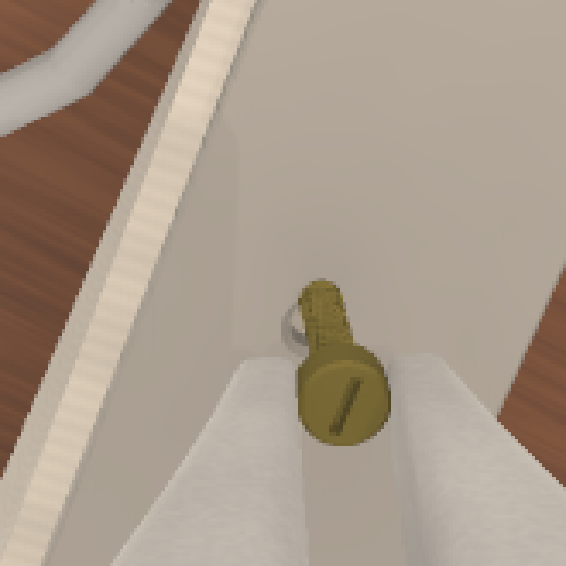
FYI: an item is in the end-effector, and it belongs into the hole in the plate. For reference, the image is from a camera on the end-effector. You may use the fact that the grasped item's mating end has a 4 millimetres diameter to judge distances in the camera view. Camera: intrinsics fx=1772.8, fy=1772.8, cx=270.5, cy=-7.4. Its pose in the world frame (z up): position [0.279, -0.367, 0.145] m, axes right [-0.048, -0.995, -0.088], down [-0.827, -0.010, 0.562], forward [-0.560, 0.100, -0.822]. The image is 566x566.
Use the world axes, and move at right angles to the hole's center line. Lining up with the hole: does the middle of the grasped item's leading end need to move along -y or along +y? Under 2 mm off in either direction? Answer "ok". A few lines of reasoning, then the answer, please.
Move right ≈ -0.9 mm, along [0.06, -0.99, -0.16]
Move to the far side ≈ 3.9 mm, along [-0.95, -0.11, 0.31]
y: -0.9 × -0.99 + 3.9 × -0.11 = 0.5 mm
Answer: ok

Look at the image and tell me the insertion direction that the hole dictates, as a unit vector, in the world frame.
[-0.32, 0.13, -0.94]

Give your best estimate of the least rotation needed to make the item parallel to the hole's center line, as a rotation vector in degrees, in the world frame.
[-2, 0, 1]

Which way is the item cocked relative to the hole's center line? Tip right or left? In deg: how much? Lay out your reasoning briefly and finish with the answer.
Tip at [320, 299]
10 mm back along its center line: [332, 349]
If it were straight, that would be at [327, 350]
The difference has a component of 4.5 px right
At about 11.78 px/mm, that's 4.5 / 11.78 = 0.4 mm
Its tail end leans asin(0.4 / 10) = 2° that way, so its tip points left
Answer: left, 2 degrees

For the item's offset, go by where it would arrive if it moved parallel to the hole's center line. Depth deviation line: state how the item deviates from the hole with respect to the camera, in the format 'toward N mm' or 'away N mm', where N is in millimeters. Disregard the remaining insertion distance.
toward 3.9 mm

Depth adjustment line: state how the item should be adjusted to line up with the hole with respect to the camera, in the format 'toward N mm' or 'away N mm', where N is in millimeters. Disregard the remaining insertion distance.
away 3.9 mm
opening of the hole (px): [314, 328]
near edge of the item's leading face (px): [317, 279]
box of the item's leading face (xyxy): [298, 278, 342, 319]
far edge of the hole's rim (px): [317, 351]
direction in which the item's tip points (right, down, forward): [-0.07, -0.26, 0.96]
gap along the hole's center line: 2.1 mm
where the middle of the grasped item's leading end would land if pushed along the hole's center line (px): [319, 289]
